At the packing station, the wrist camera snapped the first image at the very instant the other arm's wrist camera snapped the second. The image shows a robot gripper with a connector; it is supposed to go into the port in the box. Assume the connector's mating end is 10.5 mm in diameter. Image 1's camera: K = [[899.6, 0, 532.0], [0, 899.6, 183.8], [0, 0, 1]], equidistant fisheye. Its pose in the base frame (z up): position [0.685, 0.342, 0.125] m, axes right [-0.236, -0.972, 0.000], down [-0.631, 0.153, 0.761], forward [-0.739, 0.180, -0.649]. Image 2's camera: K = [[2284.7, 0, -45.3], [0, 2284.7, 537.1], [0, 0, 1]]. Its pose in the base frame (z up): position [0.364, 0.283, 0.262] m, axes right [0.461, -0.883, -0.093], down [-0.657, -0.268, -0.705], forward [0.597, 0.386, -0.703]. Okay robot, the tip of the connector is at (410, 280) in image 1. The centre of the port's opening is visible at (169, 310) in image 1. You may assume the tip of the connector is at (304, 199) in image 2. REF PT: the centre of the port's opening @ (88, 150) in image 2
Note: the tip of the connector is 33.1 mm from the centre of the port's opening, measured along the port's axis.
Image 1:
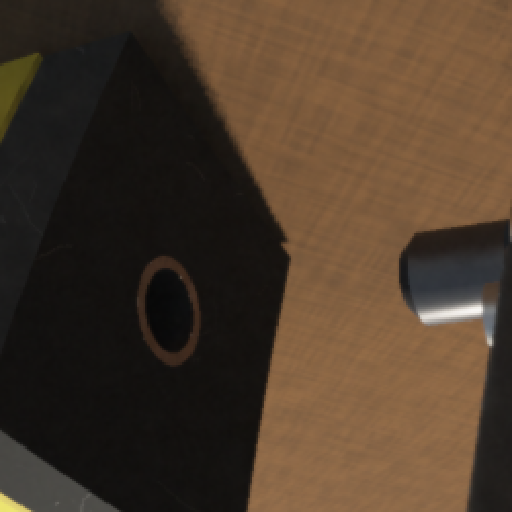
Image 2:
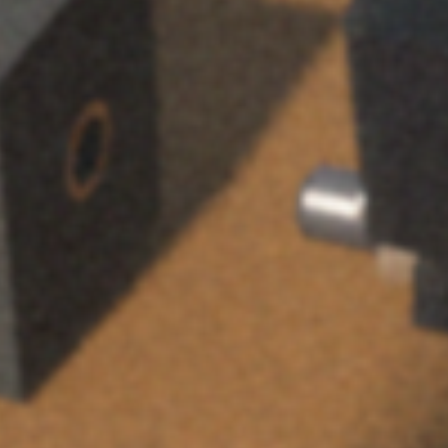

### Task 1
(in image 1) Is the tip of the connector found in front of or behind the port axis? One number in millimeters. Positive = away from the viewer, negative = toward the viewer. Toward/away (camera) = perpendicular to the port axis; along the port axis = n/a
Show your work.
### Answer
Image 1: tip at (410, 280), port at (169, 310)
Image 2: tip at (304, 199), port at (88, 150)
Let g be the gap along the axis, d the offset away from image 1's camera, and s the offset downward in image 1
s ≈ 0.0 mm
In image 1 it looks 27.3 mm out along the axis: 0.83 g + 0.56 d = 27.3
In image 2 it looks 0.0 mm across the axis (down is positive): 0.97 d - 0.26 s = 0.0
Solving: g = 32.9 mm, d = 0.0 mm
Final answer: 0.0
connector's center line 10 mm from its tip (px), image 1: (495, 269)
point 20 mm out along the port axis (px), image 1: (307, 294)
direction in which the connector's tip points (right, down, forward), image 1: [-0.97, 0.15, 0.18]
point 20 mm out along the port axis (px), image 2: (217, 179)
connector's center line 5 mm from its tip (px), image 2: (338, 206)
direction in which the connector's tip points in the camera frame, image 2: [-0.88, -0.27, 0.39]
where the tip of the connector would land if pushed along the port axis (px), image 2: (88, 150)
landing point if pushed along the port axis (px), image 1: (169, 310)
